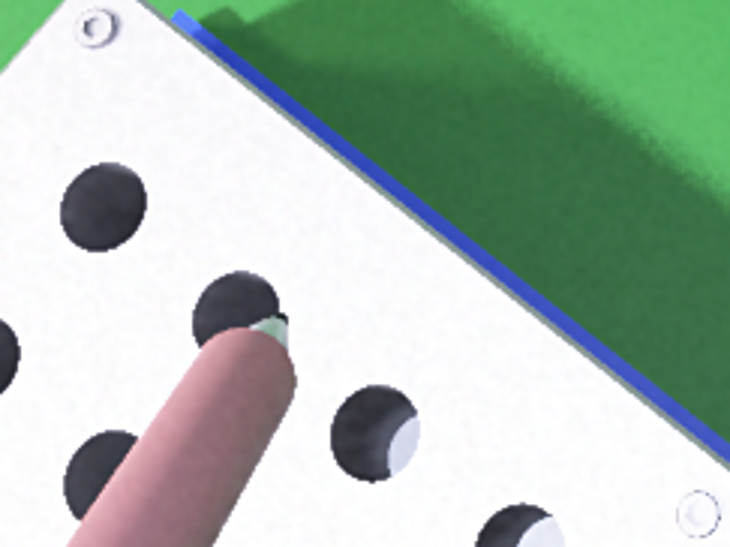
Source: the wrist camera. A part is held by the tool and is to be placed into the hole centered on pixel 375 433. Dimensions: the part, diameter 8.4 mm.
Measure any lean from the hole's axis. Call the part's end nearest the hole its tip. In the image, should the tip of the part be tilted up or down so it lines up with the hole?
down
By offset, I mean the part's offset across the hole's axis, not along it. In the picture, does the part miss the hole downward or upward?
It misses upward in the picture.
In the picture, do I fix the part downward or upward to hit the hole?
Fix it downward in the picture.
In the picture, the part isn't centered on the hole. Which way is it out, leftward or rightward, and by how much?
Leftward, 1.6 mm
